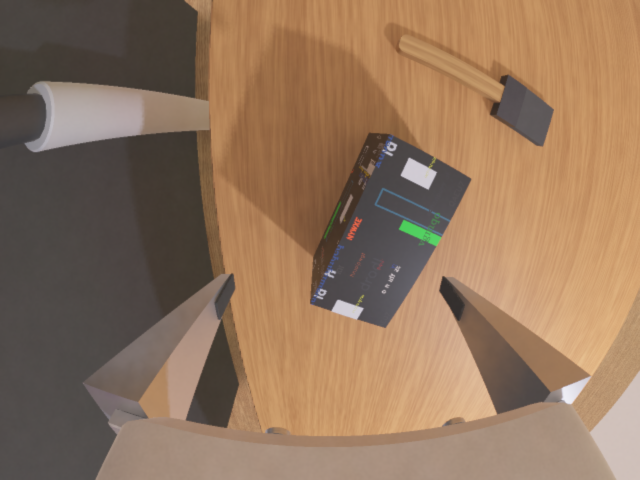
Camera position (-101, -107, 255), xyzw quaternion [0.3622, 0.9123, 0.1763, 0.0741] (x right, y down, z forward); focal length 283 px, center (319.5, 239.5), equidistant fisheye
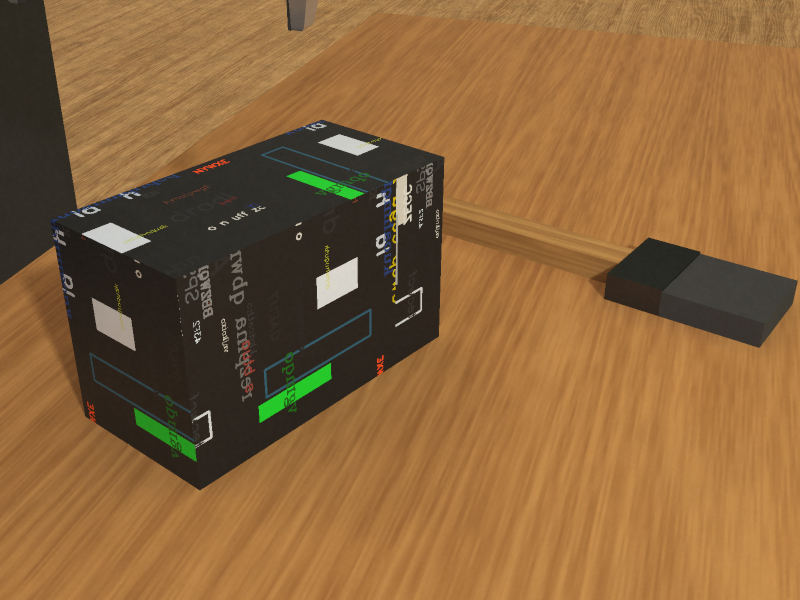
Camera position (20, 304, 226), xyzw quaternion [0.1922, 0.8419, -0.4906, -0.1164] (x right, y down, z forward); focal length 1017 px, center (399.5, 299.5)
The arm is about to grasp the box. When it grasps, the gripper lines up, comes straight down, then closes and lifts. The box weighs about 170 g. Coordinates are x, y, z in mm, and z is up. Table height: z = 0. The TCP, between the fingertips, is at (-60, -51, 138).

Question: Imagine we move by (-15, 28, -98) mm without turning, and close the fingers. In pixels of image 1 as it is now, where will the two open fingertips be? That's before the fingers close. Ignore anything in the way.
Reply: (306, 230) and (428, 233)

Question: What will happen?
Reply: It's held firmly, and lifts cleanly.

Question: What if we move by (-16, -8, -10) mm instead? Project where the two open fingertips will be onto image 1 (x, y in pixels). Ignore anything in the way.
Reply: (246, 241) and (449, 244)

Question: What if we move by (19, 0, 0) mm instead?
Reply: (213, 301) and (411, 306)
